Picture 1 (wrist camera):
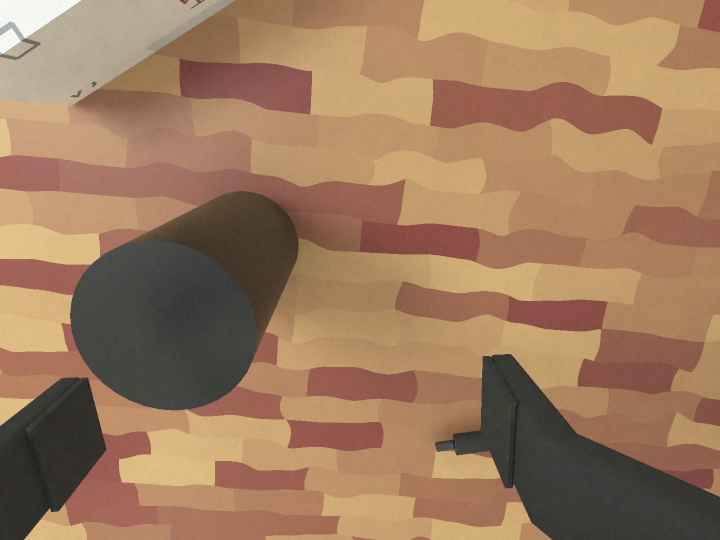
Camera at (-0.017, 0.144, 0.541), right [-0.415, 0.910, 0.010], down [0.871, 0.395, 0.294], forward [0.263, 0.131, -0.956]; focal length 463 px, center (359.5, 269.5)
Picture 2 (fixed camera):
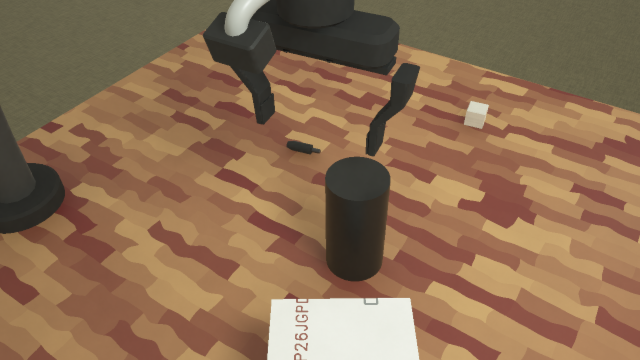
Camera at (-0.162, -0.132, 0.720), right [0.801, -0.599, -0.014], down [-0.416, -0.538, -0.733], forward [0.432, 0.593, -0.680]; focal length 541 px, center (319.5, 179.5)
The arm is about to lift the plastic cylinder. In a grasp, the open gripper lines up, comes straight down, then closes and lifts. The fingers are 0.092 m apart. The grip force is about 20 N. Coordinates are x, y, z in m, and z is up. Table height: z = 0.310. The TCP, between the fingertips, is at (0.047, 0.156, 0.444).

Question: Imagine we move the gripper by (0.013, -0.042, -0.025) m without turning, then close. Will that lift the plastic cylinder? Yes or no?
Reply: No

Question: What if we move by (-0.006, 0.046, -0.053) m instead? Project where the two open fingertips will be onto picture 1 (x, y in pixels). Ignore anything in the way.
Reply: (307, 360) and (563, 346)

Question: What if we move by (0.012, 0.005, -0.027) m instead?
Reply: (151, 398) and (453, 382)

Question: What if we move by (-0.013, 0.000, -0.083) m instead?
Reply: (216, 266) and (443, 254)

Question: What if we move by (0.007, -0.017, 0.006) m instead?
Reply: (3, 427) and (406, 405)

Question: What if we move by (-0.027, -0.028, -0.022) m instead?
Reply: (64, 246) and (415, 227)

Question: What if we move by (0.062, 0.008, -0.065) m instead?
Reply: (160, 446) and (383, 435)

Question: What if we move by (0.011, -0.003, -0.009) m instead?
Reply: (93, 424) and (441, 405)
